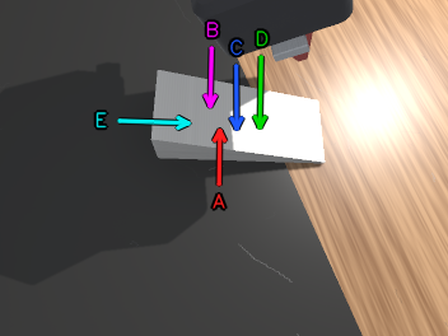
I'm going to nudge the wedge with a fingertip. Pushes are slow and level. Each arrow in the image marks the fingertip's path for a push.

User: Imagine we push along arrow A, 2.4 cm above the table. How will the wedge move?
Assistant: It slides along with almost no turn.
